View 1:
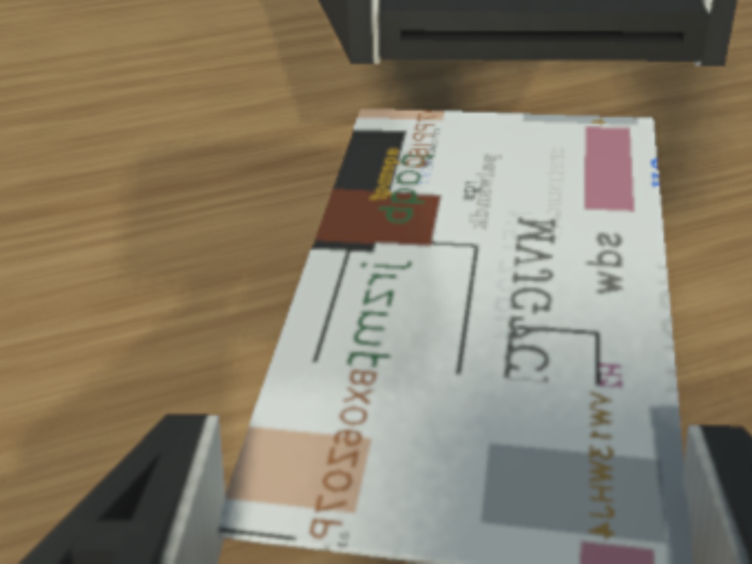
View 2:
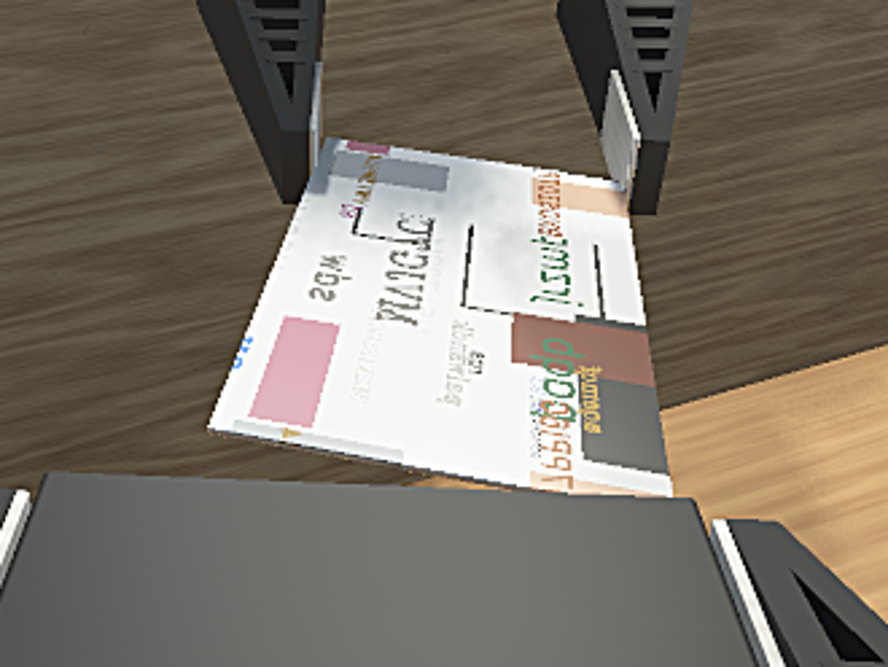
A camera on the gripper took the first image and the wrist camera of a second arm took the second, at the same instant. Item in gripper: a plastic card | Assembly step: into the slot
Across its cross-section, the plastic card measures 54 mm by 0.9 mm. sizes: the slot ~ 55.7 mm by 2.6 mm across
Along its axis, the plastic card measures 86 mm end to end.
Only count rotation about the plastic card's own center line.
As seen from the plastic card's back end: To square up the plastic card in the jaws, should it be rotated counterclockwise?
no
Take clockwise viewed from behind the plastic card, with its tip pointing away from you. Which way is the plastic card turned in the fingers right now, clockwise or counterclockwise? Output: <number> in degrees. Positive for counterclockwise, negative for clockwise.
4
